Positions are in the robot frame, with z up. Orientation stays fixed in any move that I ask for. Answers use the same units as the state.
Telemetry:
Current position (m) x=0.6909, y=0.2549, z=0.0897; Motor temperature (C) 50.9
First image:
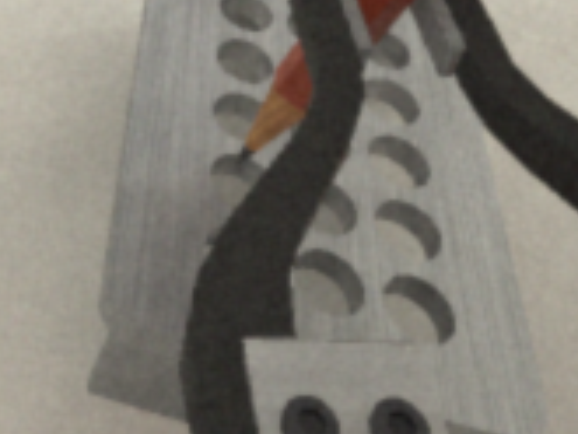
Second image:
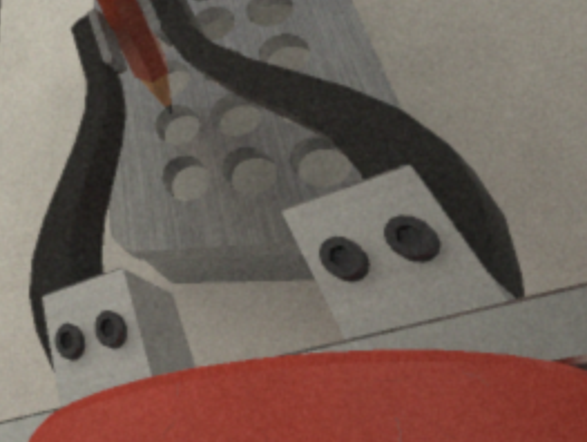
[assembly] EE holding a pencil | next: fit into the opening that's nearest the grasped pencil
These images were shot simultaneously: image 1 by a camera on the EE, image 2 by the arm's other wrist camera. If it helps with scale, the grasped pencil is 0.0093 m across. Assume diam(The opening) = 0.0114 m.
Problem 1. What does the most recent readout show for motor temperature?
50.9 C
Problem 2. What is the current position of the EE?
x=0.6909, y=0.2549, z=0.0897
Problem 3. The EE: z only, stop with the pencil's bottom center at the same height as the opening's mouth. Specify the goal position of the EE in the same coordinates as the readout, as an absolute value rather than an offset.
x=0.6909, y=0.2549, z=0.0891
